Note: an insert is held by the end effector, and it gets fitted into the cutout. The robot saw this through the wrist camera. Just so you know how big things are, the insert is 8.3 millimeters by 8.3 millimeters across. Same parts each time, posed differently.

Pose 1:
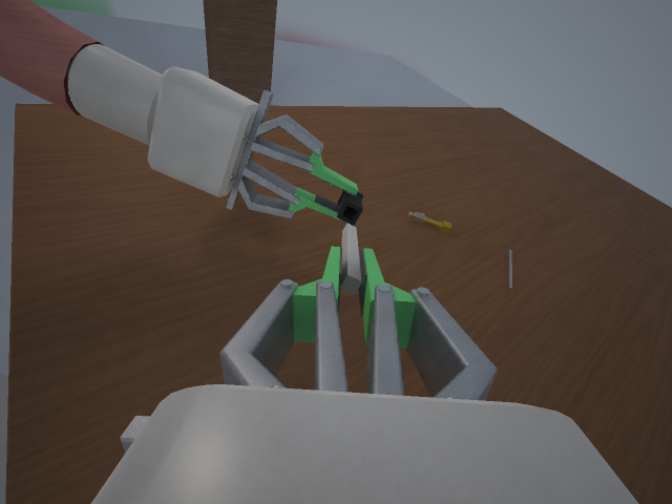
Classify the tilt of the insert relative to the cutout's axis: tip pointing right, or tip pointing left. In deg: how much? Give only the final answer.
Left, 1 deg
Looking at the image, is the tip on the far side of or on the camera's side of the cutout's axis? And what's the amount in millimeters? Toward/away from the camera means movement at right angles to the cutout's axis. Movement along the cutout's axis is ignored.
Far side, 4.8 mm
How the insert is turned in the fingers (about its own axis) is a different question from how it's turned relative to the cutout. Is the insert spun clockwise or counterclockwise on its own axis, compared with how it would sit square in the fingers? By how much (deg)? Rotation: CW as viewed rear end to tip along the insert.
Clockwise, 25 deg

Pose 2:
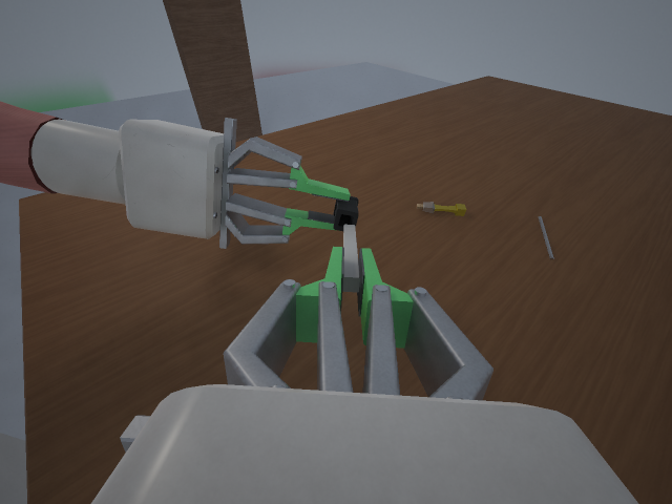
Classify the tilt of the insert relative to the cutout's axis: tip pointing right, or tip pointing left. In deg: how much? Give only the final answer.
0 deg
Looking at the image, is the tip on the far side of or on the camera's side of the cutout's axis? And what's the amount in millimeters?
Far side, 6.4 mm
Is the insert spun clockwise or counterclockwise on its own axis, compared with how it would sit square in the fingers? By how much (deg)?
0 deg

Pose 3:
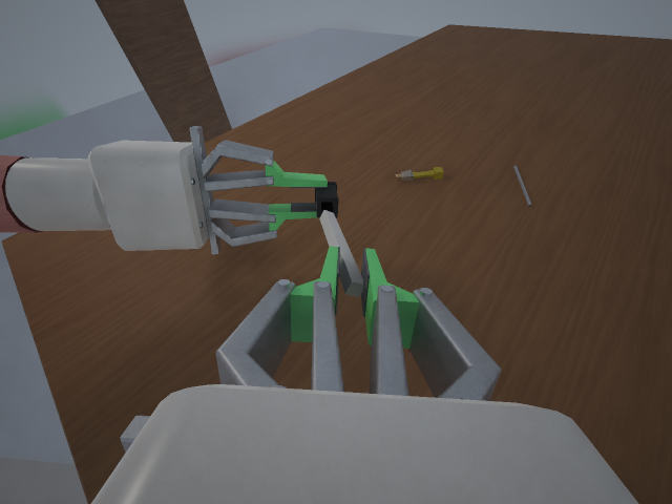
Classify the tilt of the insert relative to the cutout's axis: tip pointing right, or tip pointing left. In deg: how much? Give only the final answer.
Left, 8 deg
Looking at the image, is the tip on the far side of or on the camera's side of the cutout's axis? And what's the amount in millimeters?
Far side, 1.0 mm
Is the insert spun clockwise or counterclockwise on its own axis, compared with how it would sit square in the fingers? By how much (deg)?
Clockwise, 24 deg

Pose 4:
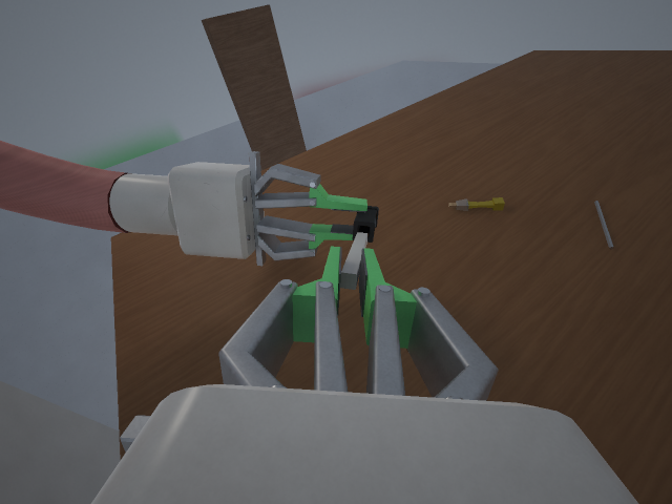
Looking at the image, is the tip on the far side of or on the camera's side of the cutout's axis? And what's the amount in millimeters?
Far side, 2.0 mm
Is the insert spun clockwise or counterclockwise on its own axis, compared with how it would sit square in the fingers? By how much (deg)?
Clockwise, 1 deg
